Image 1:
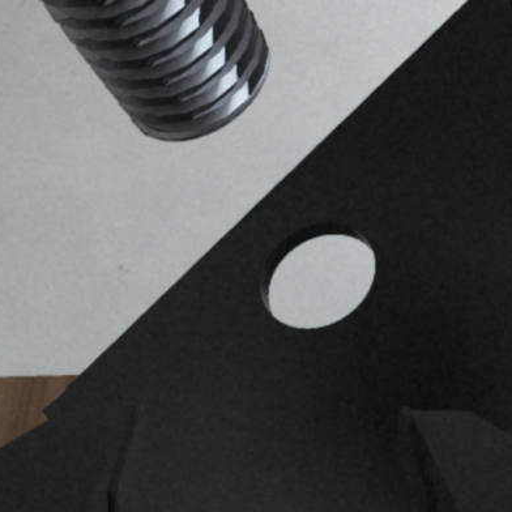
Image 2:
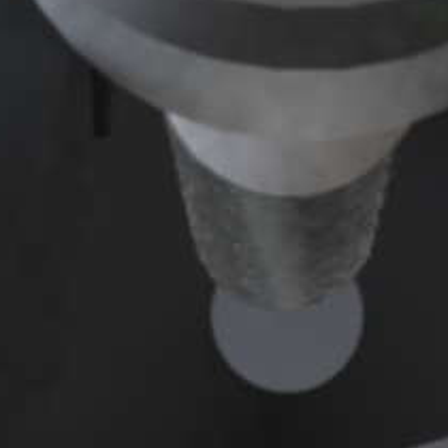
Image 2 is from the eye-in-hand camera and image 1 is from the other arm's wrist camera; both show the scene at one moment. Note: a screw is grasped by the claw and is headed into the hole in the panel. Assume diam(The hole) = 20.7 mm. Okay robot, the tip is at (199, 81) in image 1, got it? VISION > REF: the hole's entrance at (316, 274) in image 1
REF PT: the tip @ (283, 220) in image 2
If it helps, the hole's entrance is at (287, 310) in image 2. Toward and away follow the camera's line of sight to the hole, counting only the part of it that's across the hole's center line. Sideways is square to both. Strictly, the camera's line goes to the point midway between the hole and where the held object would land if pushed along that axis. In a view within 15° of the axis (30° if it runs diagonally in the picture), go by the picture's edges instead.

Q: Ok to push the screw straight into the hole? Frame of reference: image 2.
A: No. Shift the screw 1.0 mm right and 2.8 mm down in the image. Then push it straight in.
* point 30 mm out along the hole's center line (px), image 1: (251, 173)
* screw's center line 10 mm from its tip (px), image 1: (163, 25)
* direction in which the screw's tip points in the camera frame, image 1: [0.36, 0.45, 0.82]
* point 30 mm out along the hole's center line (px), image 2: (289, 277)
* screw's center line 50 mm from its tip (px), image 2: (288, 110)
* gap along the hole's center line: 52.3 mm
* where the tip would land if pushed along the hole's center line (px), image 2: (280, 289)
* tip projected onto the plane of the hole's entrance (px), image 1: (328, 282)
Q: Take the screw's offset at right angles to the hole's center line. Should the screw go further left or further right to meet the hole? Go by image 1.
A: left
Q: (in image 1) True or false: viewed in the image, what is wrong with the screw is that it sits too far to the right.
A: True
